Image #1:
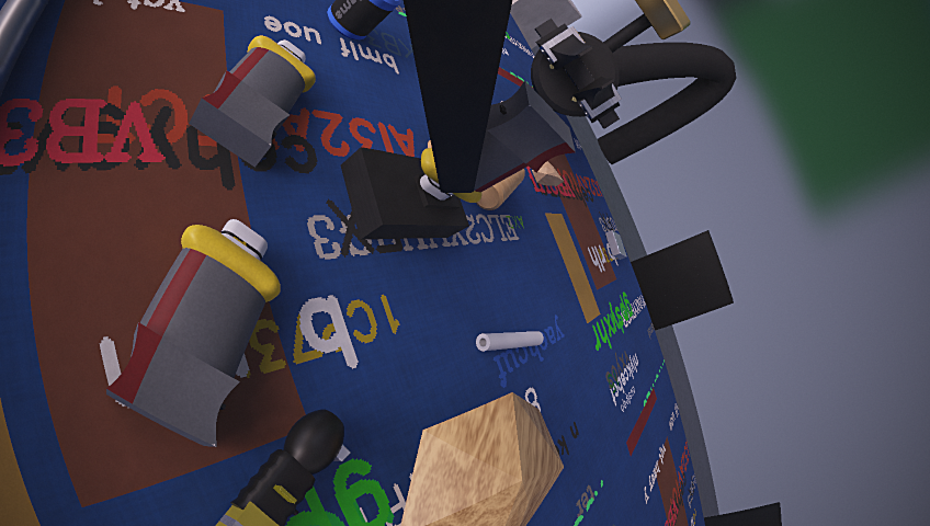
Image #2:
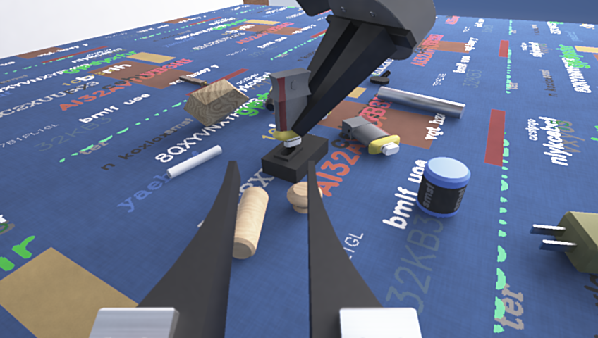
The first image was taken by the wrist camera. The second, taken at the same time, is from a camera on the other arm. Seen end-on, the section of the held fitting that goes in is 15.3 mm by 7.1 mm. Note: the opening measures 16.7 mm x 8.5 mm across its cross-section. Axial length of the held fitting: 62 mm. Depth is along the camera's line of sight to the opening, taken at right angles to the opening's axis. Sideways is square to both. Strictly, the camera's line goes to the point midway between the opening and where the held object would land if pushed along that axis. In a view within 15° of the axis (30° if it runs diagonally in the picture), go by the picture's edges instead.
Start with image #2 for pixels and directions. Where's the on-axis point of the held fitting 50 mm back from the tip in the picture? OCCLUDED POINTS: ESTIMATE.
(290, 87)

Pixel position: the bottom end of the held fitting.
(292, 144)

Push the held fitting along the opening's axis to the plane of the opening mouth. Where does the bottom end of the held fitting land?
(292, 146)

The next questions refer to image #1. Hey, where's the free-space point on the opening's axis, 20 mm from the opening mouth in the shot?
(473, 170)

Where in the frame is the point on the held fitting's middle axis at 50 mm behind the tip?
(525, 131)

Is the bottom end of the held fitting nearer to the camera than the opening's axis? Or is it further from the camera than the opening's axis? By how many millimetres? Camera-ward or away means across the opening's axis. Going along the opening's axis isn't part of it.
nearer, 7.6 mm

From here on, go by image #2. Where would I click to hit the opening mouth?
(288, 150)

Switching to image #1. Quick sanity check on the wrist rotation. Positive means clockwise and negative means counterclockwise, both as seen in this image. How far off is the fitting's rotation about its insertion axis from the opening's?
27°

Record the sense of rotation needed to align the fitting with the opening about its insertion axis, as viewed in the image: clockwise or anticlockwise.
anticlockwise

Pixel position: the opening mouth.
(439, 191)

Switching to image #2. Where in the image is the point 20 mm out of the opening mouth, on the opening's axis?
(287, 129)

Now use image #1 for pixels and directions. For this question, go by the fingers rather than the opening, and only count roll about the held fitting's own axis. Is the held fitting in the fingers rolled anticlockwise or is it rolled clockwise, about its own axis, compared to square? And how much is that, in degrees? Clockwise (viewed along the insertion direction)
0°

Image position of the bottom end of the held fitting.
(432, 189)

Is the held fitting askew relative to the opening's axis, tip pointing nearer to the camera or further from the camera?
further

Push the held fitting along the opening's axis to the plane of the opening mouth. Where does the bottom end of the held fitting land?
(428, 191)
